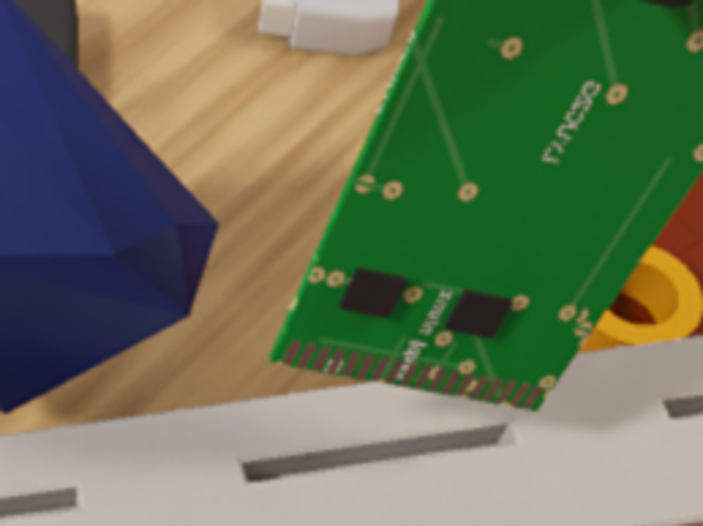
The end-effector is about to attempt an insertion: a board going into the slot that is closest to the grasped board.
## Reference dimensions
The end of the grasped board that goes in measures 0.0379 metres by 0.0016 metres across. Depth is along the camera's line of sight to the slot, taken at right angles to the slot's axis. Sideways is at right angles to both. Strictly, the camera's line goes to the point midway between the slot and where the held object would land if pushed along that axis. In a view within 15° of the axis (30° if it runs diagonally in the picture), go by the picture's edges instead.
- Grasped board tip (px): [406, 385]
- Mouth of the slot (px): [381, 450]
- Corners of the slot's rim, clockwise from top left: [242, 460], [510, 420], [518, 441], [247, 481]
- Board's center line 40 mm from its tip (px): [579, 80]
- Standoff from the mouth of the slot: 16 mm
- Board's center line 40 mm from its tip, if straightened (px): [513, 137]
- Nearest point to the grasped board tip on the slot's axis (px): [411, 380]
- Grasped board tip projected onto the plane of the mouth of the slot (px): [376, 454]
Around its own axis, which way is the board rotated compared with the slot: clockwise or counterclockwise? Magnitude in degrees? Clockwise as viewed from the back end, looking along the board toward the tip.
Clockwise, 9°
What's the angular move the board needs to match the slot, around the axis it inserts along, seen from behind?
9 degrees counterclockwise
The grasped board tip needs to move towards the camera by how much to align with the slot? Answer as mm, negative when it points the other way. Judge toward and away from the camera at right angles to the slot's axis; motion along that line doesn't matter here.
-1
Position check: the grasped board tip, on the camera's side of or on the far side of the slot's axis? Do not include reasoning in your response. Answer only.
Camera's side
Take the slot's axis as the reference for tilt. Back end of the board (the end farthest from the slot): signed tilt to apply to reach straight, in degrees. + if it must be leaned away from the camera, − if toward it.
-20°
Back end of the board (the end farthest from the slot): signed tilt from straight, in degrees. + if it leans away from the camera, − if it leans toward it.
20°
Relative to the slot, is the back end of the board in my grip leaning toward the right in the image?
Yes
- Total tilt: 21°
